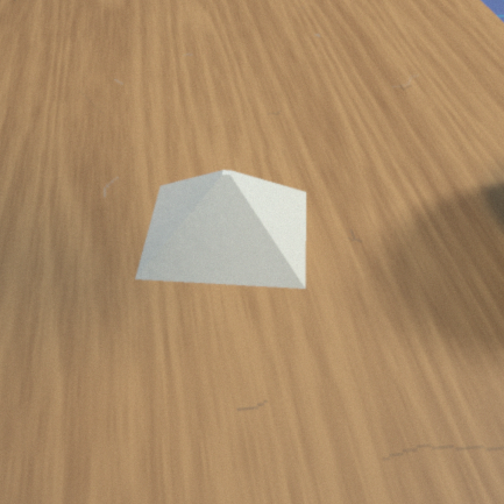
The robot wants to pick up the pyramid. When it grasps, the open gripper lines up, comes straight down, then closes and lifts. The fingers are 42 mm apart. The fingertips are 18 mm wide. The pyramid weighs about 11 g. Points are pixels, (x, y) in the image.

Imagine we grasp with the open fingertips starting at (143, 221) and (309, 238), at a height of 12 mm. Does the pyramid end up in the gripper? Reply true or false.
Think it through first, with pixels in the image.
Way in: clear.
The fingers overlap it by 4 mm from their tips.
They meet a corner or a slope.
That's too steep for friction to hold.
Answer: false
